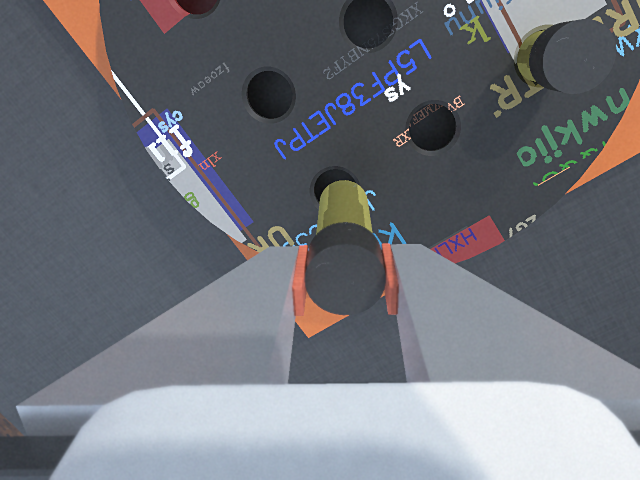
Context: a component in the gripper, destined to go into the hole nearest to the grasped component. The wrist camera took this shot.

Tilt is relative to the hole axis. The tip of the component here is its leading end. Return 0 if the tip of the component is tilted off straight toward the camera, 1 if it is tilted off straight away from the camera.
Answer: 0
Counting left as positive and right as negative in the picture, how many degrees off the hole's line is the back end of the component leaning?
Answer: -4.5°
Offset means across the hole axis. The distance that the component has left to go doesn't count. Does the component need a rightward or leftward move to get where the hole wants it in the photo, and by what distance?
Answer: Leftward, 3.4 mm
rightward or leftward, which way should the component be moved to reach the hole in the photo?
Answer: leftward
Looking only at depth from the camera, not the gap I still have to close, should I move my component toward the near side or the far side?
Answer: Toward the far side.
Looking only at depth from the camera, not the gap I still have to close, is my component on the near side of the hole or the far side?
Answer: It's on the near side.
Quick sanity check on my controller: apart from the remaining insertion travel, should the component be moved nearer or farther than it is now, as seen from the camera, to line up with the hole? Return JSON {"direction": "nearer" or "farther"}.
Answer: {"direction": "farther"}
